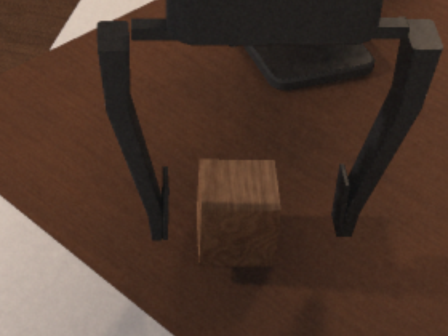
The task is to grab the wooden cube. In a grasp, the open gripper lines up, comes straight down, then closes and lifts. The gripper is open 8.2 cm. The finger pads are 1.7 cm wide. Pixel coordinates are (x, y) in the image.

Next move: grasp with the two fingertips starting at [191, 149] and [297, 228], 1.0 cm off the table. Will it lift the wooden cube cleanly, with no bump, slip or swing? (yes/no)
no
